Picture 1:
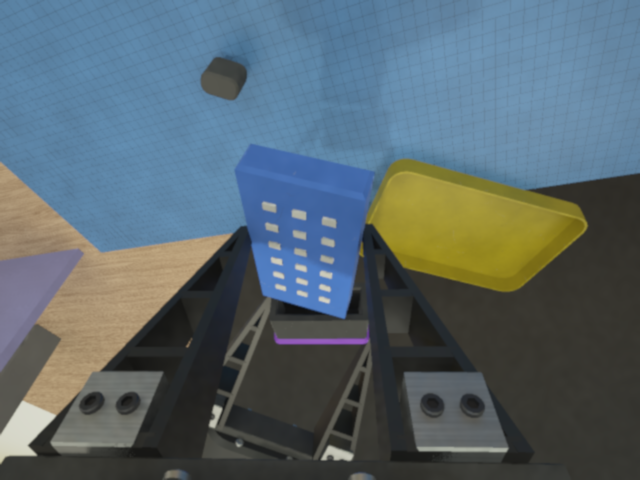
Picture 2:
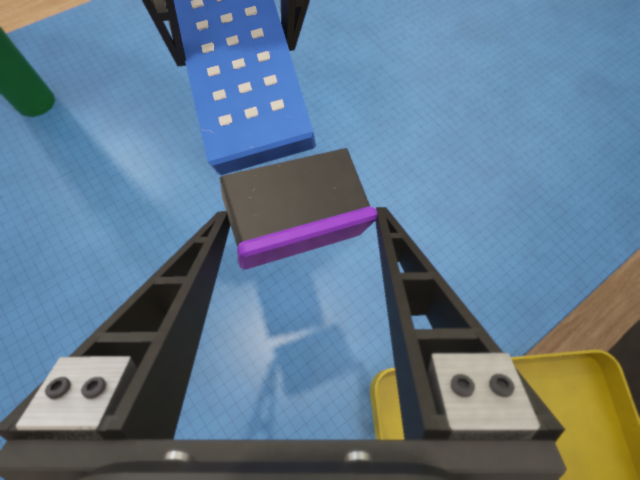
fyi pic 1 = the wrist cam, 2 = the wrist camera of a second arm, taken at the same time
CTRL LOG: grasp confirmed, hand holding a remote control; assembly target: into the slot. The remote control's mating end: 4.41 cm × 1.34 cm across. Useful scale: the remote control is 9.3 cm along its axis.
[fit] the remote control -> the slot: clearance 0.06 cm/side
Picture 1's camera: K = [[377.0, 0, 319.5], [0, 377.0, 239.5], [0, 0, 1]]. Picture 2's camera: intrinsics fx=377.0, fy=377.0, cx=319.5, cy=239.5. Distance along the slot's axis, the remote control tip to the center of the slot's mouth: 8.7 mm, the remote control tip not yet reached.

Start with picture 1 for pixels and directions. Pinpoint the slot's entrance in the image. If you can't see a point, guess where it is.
(319, 301)
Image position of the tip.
(307, 296)
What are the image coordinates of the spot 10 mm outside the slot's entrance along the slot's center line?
(318, 293)
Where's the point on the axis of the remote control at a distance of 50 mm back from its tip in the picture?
(306, 242)
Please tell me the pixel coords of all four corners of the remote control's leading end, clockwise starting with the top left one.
(274, 278), (347, 298), (342, 316), (267, 294)
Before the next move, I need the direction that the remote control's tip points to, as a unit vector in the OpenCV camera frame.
[-0.02, 0.57, 0.82]
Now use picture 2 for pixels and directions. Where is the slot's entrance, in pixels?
(284, 173)
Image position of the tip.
(264, 156)
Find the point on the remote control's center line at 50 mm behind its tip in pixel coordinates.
(238, 57)
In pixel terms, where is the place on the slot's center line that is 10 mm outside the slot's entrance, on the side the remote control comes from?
(276, 152)
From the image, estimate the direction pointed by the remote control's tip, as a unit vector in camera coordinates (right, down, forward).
[0.27, 0.94, -0.23]
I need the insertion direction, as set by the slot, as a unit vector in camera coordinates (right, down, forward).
[0.33, 0.92, -0.20]
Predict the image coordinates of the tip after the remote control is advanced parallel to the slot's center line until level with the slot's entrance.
(271, 175)
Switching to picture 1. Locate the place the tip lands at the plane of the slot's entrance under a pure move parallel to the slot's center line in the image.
(308, 303)
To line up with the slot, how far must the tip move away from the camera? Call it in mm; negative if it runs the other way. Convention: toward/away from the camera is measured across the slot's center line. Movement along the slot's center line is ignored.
0.5
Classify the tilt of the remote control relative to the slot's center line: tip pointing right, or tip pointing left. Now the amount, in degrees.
Left, 4.1 deg
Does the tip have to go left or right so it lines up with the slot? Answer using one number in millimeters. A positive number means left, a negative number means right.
-5.9
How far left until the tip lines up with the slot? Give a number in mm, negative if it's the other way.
-5.9
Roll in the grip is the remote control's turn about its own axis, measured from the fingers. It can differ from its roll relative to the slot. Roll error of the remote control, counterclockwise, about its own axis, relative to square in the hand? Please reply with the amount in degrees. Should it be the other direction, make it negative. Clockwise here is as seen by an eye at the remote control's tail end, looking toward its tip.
-15.9
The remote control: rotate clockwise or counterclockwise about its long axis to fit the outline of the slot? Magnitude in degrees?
Counterclockwise, 16.0 deg
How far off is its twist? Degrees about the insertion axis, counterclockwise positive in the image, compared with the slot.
-16.0
